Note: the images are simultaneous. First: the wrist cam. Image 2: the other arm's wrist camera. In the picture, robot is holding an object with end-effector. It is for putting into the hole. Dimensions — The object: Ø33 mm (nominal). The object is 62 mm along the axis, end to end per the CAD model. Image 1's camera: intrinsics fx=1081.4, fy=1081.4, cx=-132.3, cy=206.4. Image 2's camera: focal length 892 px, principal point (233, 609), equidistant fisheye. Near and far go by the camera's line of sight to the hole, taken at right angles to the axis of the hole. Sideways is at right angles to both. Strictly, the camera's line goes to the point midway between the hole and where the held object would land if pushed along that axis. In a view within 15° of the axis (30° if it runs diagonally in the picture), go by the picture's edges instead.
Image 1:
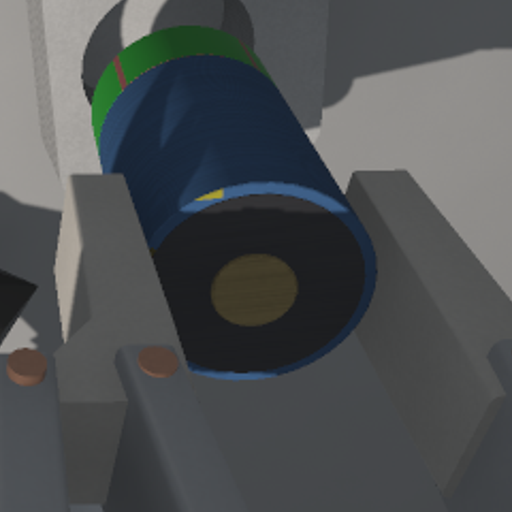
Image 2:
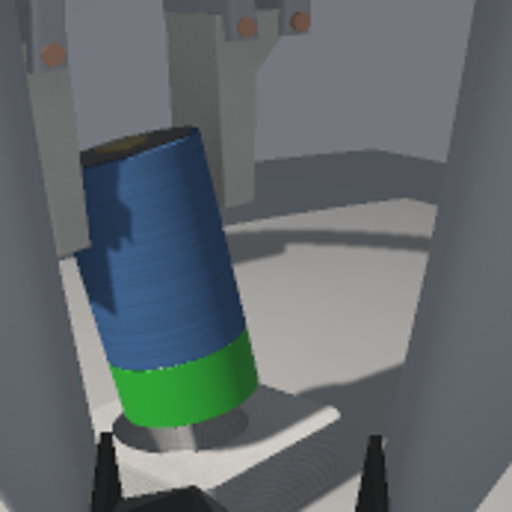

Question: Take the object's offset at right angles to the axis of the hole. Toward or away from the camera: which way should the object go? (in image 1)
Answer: Toward the camera

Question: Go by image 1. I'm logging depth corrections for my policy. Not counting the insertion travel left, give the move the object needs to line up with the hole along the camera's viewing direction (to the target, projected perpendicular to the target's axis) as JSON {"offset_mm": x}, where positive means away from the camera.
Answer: {"offset_mm": -4.3}

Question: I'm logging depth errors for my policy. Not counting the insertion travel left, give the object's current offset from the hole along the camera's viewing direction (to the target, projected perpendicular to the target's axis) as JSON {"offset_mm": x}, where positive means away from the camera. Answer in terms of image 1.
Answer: {"offset_mm": 4.3}

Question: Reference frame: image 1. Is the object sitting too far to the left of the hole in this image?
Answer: Yes

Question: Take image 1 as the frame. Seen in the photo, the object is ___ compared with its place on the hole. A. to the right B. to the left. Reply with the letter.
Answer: B

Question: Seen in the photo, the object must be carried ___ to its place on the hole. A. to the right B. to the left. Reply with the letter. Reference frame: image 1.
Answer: A

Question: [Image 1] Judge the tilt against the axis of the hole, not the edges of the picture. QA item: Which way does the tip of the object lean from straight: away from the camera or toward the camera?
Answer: The tip leans 10° away from the camera.

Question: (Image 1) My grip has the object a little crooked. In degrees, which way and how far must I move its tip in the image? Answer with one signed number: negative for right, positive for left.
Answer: 5°

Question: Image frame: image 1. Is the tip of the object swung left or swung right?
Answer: It's swung right.

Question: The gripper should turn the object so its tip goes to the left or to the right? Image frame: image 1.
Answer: So the tip goes to the left.
